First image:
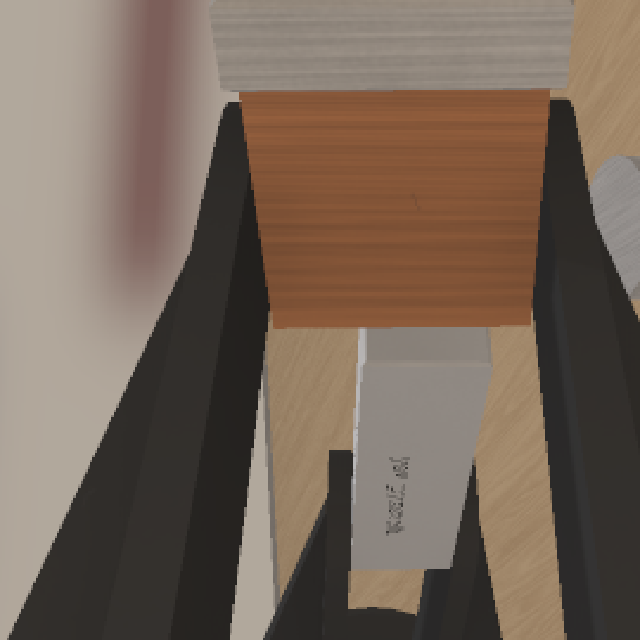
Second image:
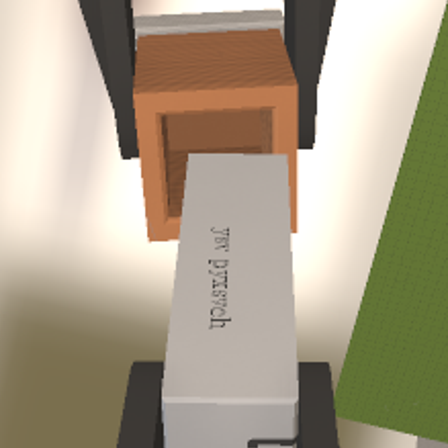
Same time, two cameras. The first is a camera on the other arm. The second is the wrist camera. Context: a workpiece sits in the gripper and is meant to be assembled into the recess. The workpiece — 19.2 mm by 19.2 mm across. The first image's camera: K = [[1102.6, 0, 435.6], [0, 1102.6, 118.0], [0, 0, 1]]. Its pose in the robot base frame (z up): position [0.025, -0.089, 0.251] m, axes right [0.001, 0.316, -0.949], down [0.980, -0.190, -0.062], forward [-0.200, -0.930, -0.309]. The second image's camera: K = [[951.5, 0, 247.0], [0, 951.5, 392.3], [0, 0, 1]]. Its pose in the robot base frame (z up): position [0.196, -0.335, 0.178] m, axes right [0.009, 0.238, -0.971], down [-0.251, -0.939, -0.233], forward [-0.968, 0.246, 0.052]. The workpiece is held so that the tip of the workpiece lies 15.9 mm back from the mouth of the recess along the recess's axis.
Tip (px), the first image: (425, 310)
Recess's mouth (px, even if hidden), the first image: (403, 234)
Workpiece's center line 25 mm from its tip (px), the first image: (414, 397)
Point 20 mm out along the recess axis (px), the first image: (405, 325)
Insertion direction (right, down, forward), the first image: [0.00, -0.77, -0.64]
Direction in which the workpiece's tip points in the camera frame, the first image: [0.08, -0.71, -0.70]
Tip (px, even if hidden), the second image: (238, 195)
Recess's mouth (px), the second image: (219, 167)
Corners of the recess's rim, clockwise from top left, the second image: (160, 117), (273, 111), (274, 213), (169, 219)
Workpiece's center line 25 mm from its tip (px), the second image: (236, 266)
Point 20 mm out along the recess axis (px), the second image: (223, 208)
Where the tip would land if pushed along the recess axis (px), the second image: (233, 164)
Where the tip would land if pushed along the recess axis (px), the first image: (425, 237)
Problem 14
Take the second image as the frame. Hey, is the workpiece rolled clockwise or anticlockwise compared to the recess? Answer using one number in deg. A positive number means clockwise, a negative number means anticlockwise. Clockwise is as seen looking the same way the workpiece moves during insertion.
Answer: 2
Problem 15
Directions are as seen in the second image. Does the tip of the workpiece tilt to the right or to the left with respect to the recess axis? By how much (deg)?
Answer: Right, 5°
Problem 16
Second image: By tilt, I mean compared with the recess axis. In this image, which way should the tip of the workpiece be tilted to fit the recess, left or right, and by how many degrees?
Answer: Left, 5 degrees
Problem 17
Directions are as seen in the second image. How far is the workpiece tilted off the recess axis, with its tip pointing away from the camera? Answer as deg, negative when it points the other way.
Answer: -5
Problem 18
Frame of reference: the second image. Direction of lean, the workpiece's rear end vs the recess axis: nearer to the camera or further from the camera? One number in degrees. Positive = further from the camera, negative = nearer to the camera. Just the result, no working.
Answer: 5
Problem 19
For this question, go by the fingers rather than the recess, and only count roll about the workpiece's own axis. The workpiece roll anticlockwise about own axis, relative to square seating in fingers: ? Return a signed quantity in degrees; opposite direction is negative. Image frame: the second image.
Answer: 0
